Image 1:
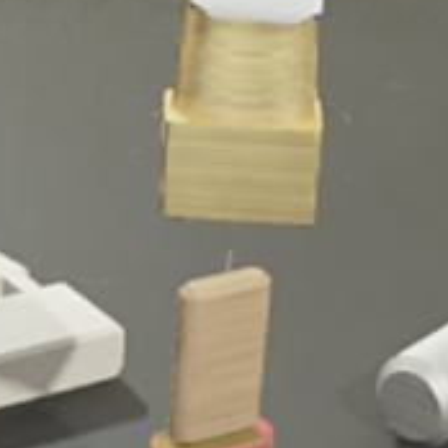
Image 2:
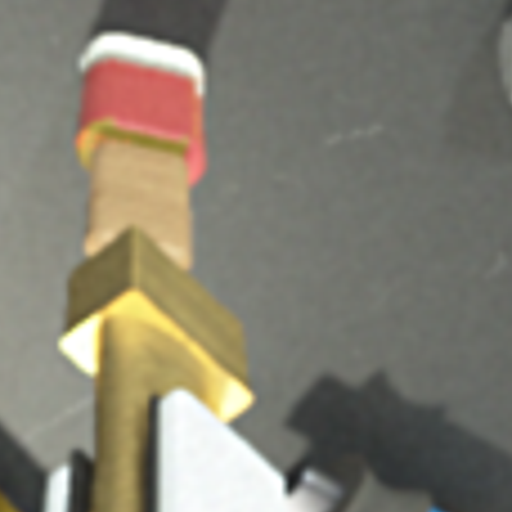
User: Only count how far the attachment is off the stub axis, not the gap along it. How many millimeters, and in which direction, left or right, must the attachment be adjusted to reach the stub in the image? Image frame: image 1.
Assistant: 1 mm, left

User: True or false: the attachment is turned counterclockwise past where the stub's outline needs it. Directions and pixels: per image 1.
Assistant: False

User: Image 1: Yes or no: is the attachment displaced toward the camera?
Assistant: No
